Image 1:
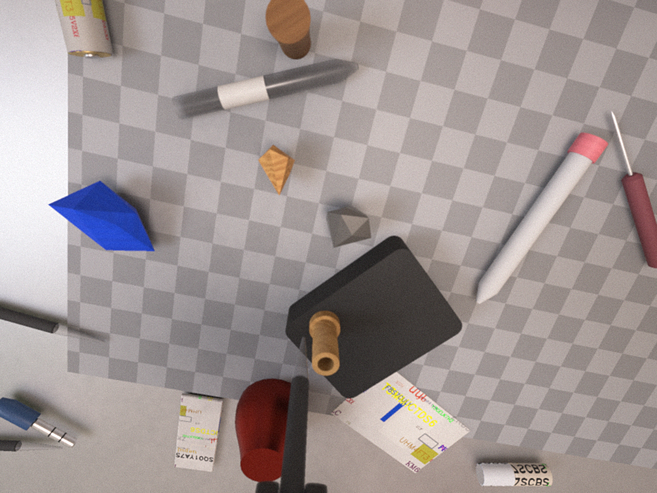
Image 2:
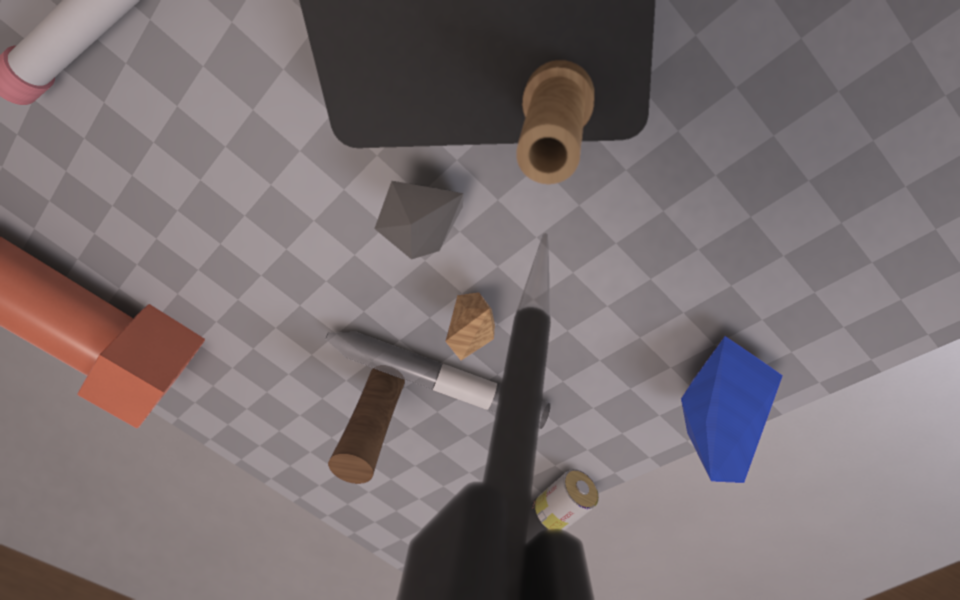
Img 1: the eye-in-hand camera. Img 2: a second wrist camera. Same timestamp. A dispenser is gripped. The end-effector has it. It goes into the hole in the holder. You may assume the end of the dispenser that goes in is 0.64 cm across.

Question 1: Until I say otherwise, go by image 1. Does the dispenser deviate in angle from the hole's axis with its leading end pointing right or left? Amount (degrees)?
0°
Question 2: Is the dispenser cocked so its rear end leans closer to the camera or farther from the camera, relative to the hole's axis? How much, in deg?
0°
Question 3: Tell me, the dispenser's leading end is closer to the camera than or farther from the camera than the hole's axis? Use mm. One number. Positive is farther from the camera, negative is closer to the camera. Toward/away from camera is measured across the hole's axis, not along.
-14.8
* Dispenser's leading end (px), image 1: (303, 338)
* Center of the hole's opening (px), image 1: (325, 364)
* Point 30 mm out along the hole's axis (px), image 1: (327, 412)
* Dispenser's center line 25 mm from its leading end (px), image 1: (300, 374)
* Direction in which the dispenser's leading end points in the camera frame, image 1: [-0.02, -0.33, 0.94]
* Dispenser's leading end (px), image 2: (545, 235)
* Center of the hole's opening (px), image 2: (547, 155)
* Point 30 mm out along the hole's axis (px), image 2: (533, 231)
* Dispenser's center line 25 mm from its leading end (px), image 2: (534, 305)
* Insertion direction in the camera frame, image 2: [0.16, -0.60, 0.79]
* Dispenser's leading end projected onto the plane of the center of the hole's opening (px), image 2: (545, 232)
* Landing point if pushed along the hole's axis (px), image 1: (303, 336)
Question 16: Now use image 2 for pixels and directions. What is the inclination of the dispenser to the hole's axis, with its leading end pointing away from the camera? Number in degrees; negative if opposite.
0
